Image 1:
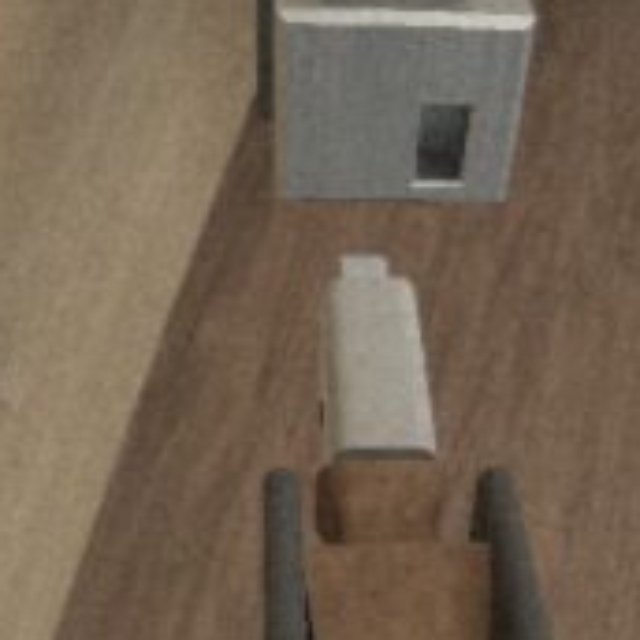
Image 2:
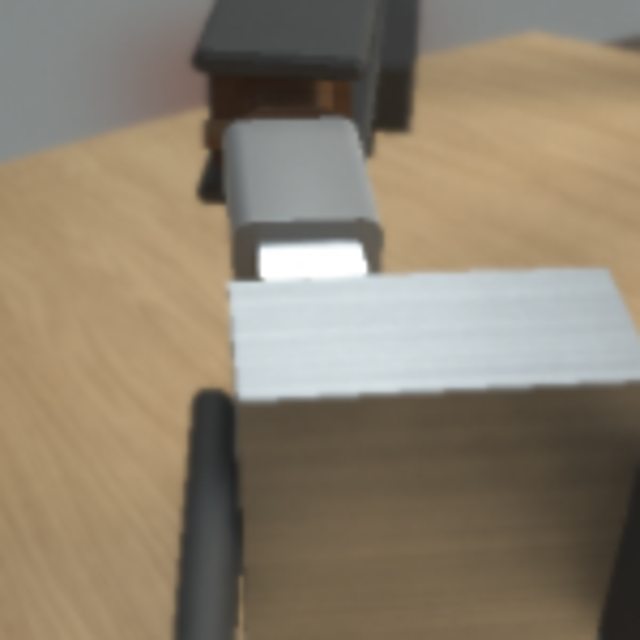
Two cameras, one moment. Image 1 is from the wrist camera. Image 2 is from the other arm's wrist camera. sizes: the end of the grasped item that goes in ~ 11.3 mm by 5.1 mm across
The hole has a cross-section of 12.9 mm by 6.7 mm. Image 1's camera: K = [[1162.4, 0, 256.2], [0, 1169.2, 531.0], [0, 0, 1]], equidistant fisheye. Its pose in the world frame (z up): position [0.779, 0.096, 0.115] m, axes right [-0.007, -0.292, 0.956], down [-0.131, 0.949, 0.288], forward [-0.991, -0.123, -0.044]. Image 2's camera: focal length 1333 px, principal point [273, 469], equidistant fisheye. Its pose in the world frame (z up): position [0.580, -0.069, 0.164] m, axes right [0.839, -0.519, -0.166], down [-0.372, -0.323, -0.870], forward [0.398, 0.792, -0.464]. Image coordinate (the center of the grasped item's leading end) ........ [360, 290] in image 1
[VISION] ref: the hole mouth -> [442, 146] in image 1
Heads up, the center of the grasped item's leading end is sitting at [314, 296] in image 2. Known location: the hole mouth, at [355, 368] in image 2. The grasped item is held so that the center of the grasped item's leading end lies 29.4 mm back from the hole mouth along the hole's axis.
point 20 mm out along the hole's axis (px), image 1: [461, 238]
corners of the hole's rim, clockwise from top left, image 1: [422, 107], [471, 109], [461, 184], [414, 183]
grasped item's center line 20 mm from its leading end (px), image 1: [372, 416]
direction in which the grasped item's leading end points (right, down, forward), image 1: [0.00, -0.81, 0.59]
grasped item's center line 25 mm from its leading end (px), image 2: [294, 180]
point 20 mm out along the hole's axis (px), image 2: [330, 240]
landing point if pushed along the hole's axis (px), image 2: [344, 481]
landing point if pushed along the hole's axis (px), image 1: [345, 148]

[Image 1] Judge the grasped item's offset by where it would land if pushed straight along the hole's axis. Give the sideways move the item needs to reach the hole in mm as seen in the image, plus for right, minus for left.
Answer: +13.1 mm

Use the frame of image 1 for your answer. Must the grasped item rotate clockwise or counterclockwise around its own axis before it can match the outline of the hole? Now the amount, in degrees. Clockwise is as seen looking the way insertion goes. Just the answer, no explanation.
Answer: 1° clockwise

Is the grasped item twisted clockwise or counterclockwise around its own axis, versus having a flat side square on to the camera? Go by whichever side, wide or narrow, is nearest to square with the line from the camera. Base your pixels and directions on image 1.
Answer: clockwise
